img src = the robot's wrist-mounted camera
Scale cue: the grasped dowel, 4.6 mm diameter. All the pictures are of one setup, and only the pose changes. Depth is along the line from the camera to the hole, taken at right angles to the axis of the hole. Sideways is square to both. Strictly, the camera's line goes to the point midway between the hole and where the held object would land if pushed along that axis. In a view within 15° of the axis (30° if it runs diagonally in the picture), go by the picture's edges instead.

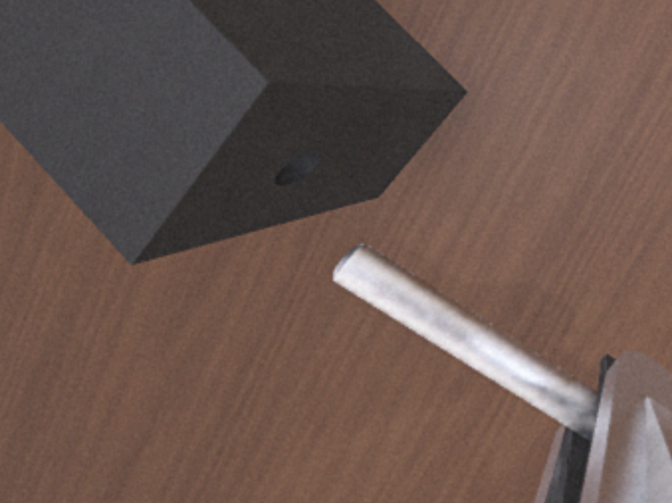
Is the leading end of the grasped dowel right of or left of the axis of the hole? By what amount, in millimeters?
left, 2.6 mm
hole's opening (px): x=298, y=168
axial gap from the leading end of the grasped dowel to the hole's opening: 10.4 mm

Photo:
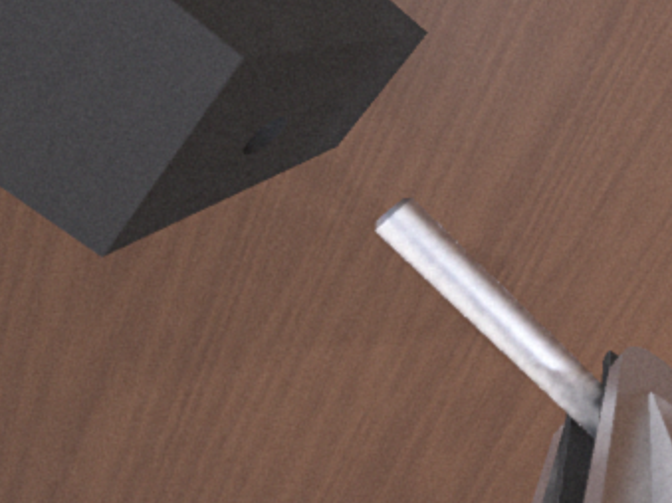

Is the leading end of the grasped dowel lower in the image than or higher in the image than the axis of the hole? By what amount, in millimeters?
higher, 1.6 mm
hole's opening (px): x=265, y=135
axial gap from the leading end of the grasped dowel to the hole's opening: 13.5 mm

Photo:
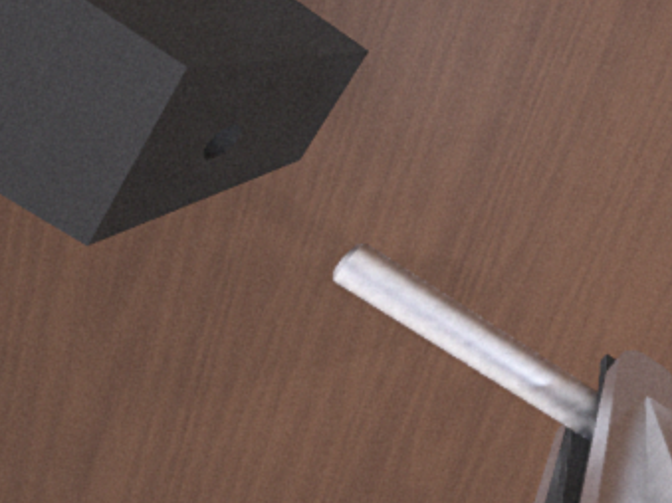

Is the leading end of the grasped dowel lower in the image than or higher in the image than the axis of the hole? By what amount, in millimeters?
lower, 3.1 mm
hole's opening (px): x=222, y=142
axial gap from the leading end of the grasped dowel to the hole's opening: 20.3 mm

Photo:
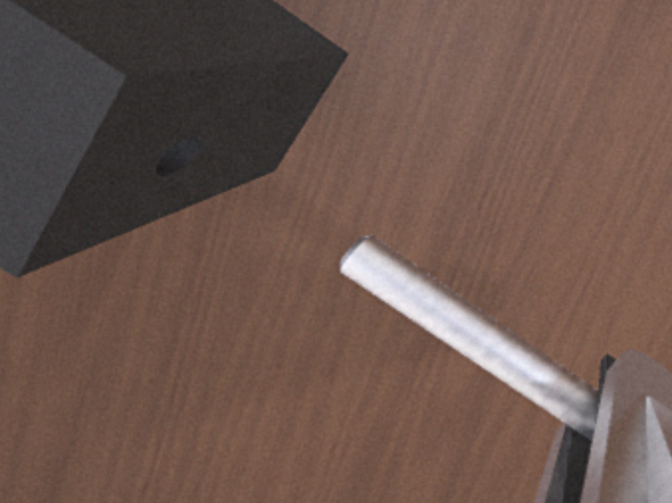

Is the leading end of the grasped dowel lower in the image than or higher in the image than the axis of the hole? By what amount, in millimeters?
higher, 1.4 mm
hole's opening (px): x=179, y=156
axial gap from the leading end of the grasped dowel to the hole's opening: 19.8 mm

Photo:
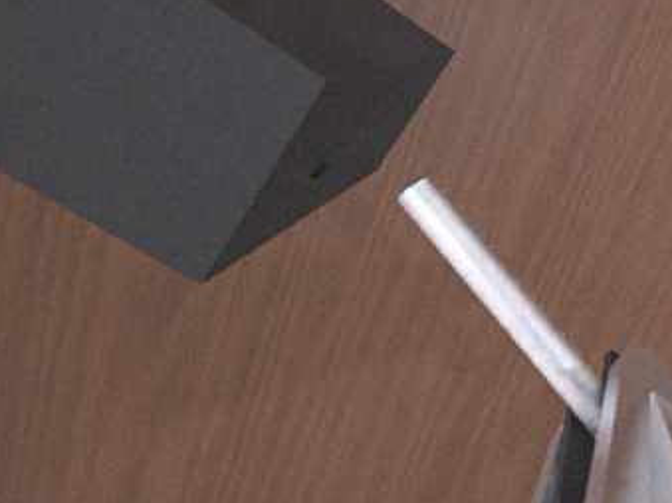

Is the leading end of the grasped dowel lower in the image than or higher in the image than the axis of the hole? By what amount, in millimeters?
higher, 2.4 mm
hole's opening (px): x=329, y=159
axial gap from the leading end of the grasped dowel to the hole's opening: 7.6 mm

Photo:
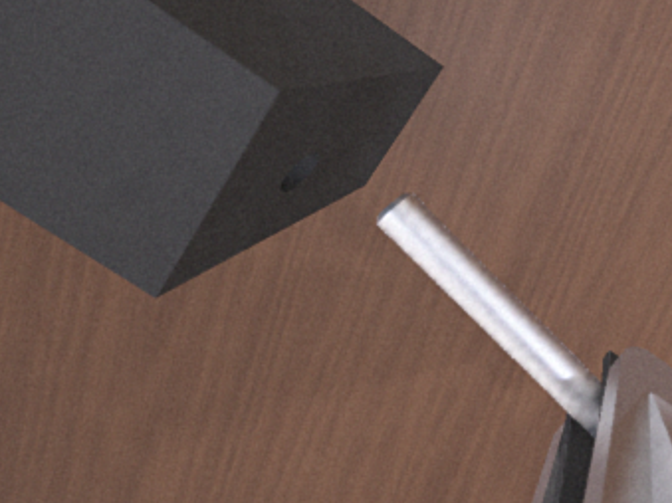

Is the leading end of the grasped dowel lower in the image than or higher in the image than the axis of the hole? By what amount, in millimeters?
higher, 2.4 mm
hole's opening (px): x=300, y=172
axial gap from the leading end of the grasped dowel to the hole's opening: 9.1 mm

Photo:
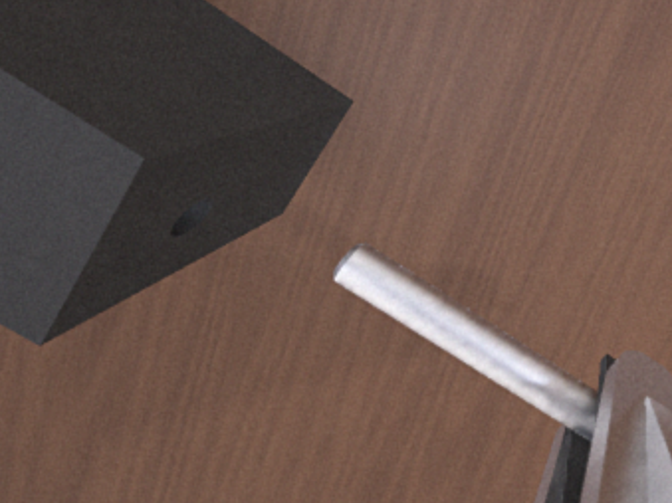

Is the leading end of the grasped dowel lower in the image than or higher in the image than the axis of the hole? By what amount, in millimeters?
higher, 4.3 mm
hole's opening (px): x=192, y=217
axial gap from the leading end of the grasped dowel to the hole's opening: 16.1 mm

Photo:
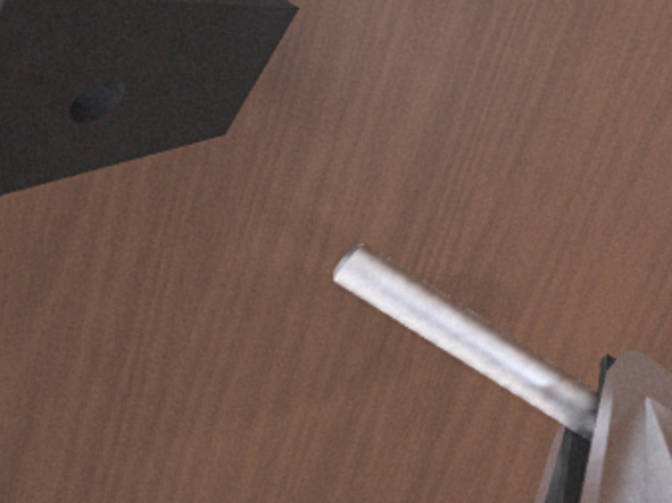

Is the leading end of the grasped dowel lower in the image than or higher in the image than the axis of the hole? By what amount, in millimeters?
0.0 mm
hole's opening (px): x=97, y=101
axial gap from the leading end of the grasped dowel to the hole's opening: 27.3 mm
